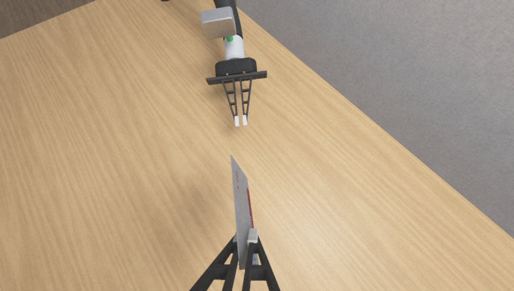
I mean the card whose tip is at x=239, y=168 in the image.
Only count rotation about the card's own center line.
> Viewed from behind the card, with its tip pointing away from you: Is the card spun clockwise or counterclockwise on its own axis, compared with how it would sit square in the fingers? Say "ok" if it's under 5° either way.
counterclockwise
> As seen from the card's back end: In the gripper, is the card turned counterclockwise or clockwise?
counterclockwise
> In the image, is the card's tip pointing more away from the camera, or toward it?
away
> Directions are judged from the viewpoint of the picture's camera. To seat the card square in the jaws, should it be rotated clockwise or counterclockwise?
clockwise
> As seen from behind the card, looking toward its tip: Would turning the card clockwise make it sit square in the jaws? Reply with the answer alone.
yes
